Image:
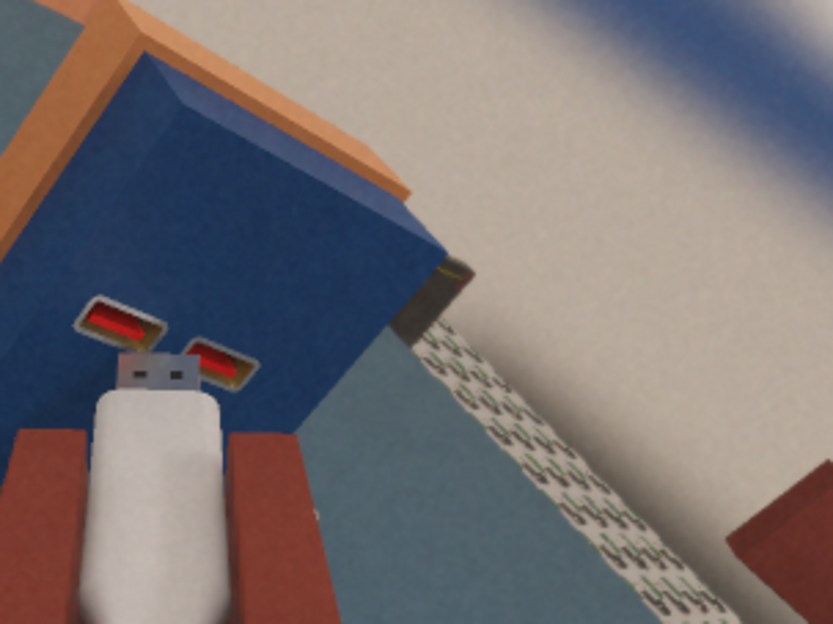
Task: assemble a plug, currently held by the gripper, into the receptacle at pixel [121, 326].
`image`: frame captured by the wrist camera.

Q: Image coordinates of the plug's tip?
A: [158, 365]
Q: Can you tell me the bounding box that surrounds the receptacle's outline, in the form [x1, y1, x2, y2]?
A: [77, 299, 164, 352]
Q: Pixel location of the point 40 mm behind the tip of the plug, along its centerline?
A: [155, 557]
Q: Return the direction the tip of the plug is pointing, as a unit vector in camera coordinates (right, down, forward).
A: [0.03, -0.51, 0.86]
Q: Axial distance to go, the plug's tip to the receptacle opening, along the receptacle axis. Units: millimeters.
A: 3 mm
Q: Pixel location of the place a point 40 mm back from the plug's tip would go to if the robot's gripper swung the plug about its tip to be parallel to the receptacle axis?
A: [258, 570]
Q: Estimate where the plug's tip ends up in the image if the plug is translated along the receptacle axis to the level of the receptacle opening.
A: [152, 352]
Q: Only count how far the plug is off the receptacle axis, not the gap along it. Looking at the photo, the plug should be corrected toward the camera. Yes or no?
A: Yes
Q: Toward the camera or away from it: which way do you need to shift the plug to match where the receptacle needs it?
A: Toward
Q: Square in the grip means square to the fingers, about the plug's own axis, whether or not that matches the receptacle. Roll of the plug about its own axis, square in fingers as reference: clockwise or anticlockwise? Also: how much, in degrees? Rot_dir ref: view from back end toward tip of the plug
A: 0 degrees
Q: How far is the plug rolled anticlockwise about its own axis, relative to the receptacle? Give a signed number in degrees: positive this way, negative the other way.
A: 34
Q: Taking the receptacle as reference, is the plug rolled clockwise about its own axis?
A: no
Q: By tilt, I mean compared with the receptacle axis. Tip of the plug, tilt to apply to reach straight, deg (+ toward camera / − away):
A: 12°
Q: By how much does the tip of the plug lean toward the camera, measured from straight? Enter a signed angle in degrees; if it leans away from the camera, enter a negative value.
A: -12°
